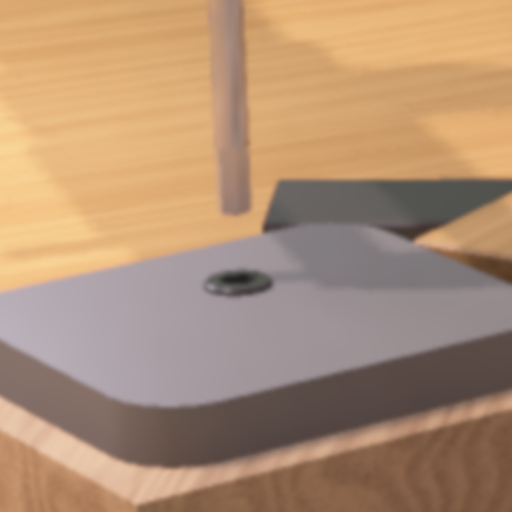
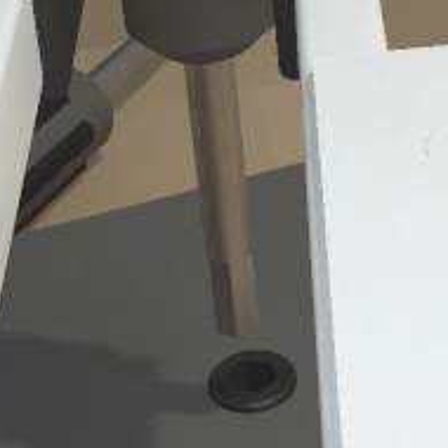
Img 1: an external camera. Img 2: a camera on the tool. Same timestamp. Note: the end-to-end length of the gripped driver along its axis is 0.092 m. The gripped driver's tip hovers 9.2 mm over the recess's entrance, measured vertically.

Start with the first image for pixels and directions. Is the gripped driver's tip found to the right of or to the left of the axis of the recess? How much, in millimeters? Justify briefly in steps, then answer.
Bottom at x=234, y=211, recess at x=238, y=279
Gap along the axis ≈ 9.2 mm
Pushed straight in, it lands at x=237, y=272
Its miss has a component of 0.5 px left
Scale that way ≈ 6.95 px/mm
Offset = 0.5 / 6.95 = 0.1 mm
=> left, 0.1 mm
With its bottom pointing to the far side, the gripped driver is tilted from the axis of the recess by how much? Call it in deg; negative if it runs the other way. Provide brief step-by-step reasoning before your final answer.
Bottom at x=234, y=211
30 mm back along its center line: x=225, y=10
If it were straight, that would be at x=225, y=10
The difference has a component of 0.0 px to the near side
At about 1.76 px/mm, that's 0.0 / 1.76 = 0.0 mm
Its top leans asin(0.0 / 30) = 0° that way
=> 0
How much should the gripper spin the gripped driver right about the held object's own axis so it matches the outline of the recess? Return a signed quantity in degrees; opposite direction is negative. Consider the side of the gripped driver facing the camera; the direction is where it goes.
16
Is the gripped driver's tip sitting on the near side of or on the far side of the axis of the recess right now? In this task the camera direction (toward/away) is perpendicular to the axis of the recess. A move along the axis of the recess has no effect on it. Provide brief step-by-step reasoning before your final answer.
The first image: bottom at x=234, y=211, recess at x=238, y=279
The second image: bottom at x=237, y=325, recess at x=251, y=375
Let g be the gap along the axis, d the offset away from the first image's camera, and s the offset to the right in the first image
s ≈ -0.1 mm
In the first image it looks 9.8 mm out along the axis: 0.95 g + 0.31 d = 9.8
In the second image it looks 5.4 mm out along the axis: 0.79 g - 0.58 d + 0.19 s = 5.4
Solving: g = 9.3 mm, d = 3.3 mm
=> far side
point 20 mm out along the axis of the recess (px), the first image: x=232, y=146
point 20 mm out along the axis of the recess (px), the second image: x=235, y=223
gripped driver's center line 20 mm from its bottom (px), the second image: x=220, y=166
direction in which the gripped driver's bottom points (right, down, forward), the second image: [0.07, 0.93, 0.35]
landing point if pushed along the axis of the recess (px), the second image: x=245, y=395
